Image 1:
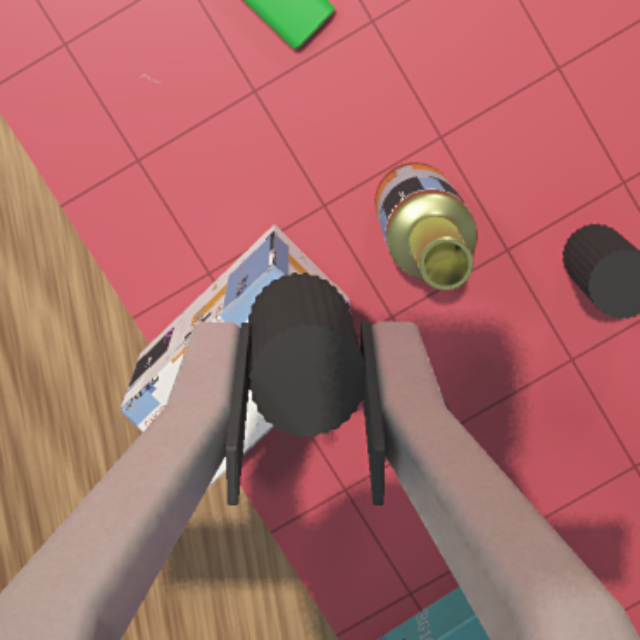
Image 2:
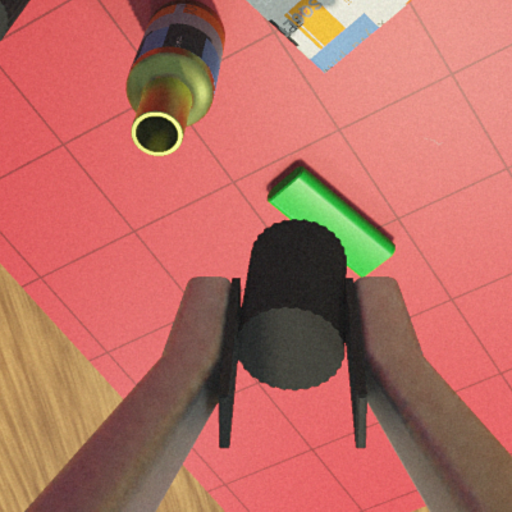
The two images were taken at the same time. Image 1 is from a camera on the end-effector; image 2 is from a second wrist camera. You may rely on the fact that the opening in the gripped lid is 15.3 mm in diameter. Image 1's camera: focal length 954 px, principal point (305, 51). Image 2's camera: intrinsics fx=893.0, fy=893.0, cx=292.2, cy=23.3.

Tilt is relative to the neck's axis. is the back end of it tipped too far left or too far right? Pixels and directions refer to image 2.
left
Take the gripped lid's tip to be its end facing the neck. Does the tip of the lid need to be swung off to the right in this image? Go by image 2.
No.
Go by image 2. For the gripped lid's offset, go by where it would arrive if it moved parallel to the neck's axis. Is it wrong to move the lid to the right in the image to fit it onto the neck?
Yes
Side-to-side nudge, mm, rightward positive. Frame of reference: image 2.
-37.4 mm
